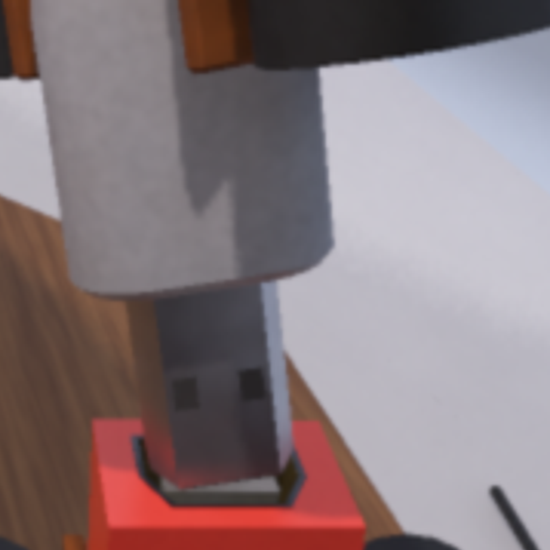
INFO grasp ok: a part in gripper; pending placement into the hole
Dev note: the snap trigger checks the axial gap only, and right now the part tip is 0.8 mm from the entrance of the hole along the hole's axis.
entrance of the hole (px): (220, 470)
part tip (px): (220, 456)
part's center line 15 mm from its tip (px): (190, 202)
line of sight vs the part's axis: 64.1°
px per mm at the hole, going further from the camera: 8.2
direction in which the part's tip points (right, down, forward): [0.16, 0.92, 0.35]
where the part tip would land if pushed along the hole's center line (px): (219, 469)
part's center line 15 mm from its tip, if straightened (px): (238, 202)
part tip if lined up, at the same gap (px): (221, 456)
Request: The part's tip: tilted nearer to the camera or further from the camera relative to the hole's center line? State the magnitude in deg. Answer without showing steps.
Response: 0.6° nearer
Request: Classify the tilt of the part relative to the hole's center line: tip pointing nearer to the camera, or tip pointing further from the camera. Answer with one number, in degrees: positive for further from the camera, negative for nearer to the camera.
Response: -0.6
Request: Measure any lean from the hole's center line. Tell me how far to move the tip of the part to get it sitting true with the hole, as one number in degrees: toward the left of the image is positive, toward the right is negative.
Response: 9.6°
